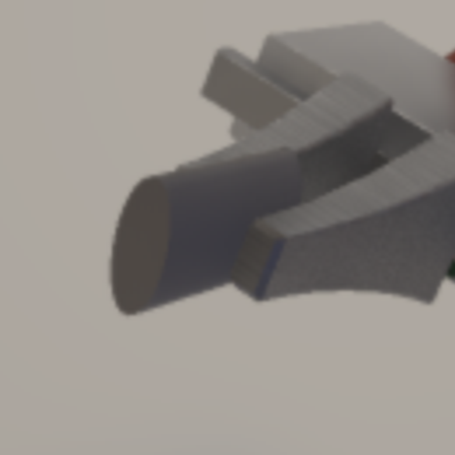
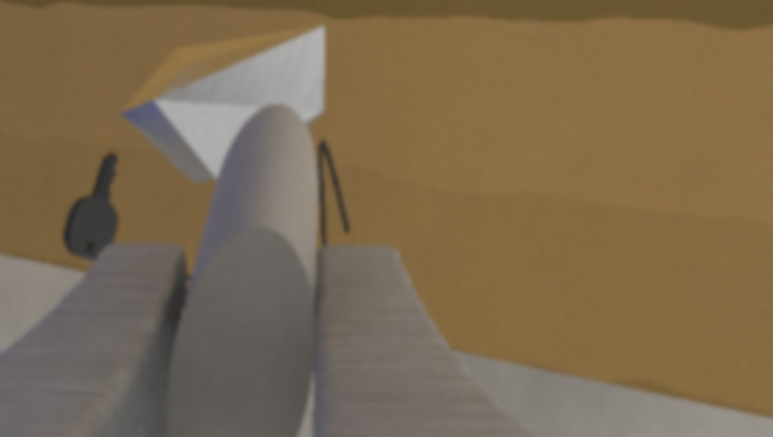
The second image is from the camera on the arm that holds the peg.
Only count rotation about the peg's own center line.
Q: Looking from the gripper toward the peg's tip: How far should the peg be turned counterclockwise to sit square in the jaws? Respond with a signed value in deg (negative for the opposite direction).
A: 9.2
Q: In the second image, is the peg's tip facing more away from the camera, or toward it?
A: away
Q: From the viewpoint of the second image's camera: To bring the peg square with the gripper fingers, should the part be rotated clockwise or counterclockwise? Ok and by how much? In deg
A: counterclockwise, 9.2 degrees
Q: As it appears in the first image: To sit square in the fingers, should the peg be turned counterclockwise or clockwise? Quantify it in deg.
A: clockwise, 9.2 degrees
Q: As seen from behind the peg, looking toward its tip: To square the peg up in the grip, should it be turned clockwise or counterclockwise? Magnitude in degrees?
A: counterclockwise, 9.2 degrees
